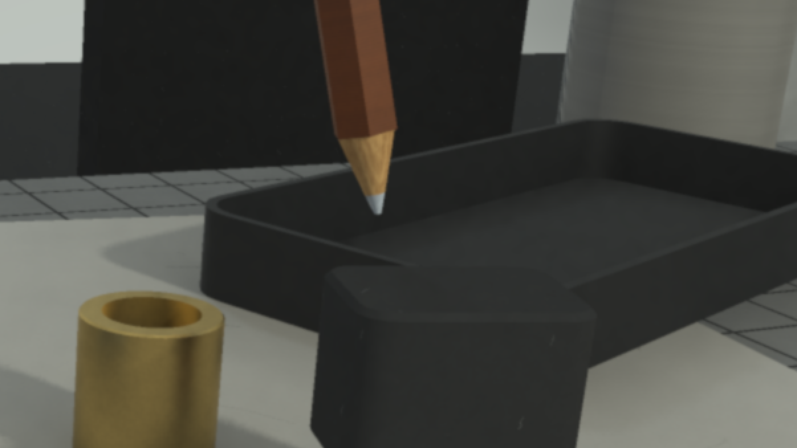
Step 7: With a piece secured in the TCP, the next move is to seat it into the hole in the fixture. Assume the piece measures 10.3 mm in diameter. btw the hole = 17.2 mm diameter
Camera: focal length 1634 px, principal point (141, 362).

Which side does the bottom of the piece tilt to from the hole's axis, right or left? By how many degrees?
14.0° right

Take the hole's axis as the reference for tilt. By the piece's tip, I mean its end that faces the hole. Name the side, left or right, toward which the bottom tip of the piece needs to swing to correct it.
left

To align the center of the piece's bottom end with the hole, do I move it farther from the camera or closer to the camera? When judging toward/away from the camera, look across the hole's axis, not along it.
farther
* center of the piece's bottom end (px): (377, 213)
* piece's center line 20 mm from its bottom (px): (358, 85)
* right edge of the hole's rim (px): (202, 316)
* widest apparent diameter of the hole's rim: 101 px
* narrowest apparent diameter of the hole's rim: 31 px
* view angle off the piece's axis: 77.3°
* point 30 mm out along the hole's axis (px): (162, 137)
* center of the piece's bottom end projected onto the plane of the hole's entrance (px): (362, 356)
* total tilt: 14.1°
